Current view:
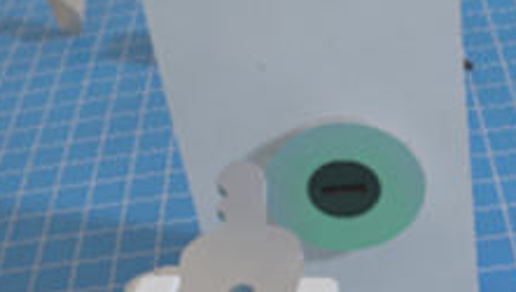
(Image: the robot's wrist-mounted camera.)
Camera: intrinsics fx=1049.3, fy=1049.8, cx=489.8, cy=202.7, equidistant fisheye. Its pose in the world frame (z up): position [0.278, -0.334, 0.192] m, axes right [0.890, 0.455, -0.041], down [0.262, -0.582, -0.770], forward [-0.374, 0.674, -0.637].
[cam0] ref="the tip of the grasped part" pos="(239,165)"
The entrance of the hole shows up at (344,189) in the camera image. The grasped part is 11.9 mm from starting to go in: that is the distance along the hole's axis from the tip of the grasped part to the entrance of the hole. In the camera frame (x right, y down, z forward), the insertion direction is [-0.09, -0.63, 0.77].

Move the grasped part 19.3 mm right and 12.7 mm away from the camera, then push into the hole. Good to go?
No. Tilt the grasped part's tail end 6° left, pivoting on its tip. Roll it 2° counterclockwise, as seen from its tail end. Then make that move, and guide it straight in.
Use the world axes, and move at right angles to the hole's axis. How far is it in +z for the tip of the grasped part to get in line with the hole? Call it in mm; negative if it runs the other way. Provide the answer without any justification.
-16.8
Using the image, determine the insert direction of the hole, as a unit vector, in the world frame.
[-0.53, 0.85, 0.00]
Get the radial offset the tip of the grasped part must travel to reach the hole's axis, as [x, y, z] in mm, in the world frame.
[13.5, 8.5, -16.8]
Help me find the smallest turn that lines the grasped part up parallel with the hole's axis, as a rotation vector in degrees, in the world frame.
[0, 0, -6]
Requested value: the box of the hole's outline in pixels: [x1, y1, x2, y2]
[320, 182, 367, 196]
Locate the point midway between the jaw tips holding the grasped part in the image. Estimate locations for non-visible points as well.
(240,286)
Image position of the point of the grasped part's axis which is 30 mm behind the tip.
(242,282)
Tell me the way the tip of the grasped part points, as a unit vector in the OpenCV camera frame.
[-0.20, -0.62, 0.76]
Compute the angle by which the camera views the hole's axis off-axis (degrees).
38°
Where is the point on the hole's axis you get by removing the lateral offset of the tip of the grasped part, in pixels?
(343,230)
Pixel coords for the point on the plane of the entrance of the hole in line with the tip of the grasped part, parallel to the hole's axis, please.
(245,125)
